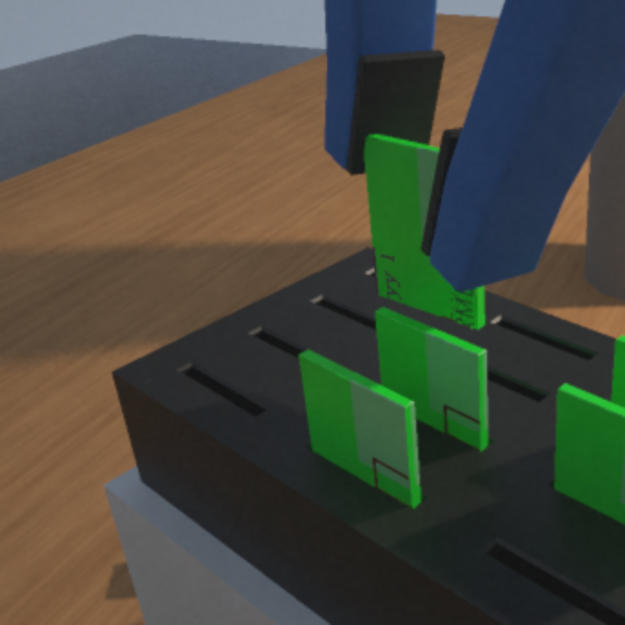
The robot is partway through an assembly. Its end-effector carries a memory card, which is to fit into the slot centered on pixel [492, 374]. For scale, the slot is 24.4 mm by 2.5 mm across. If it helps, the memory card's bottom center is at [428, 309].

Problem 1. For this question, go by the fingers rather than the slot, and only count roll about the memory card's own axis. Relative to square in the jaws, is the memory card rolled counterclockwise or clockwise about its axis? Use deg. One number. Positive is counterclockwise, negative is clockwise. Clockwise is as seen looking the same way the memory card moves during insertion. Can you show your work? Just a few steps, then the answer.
Across its bottom, its midline runs from [379, 292] to [481, 328]
Square in the fingers, that would run from [396, 285] to [465, 336]
So it's rolled about 20° counterclockwise
Answer: +20
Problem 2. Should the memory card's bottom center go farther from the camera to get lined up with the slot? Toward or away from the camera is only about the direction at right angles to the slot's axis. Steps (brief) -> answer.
Bottom at [428, 309], slot at [492, 374]
Gap along the axis ≈ 16.8 mm
Pushed straight in, it lands at [432, 383]
Its miss has a component of 6.7 px closer to the camera
Scale that way ≈ 2.93 px/mm
Offset = 6.7 / 2.93 = 2.3 mm
Answer: Yes
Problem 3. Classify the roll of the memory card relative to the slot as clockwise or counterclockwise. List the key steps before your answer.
Across its bottom, its midline runs from [379, 292] to [481, 328]
Matched to the slot, that would run from [382, 291] to [478, 329]
So it's rolled about 4° counterclockwise
Answer: Counterclockwise
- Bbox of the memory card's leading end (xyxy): [376, 290, 484, 330]
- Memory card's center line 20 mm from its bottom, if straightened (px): [423, 211]
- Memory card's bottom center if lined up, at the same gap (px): [491, 301]
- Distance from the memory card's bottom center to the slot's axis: 12.0 mm
